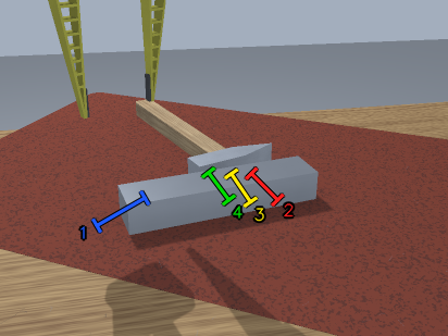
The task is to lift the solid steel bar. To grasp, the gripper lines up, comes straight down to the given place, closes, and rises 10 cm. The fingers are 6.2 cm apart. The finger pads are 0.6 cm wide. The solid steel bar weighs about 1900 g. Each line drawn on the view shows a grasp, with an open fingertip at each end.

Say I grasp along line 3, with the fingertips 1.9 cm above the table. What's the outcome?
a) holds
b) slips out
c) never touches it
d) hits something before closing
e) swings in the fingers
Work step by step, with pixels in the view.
Open fingertips: (231, 173) and (250, 201)
Way in: clear.
The fingers overlap it by 1.1 cm from their tips.
Width at the pads: 4.2 cm
Once gripped, the pads press on it head-on.
Weight: about 1900 g
Center of mass: (220, 192), 2.0 cm horizontally from the middle of where it's gripped
That's more twist than the pads can resist.
Answer: e
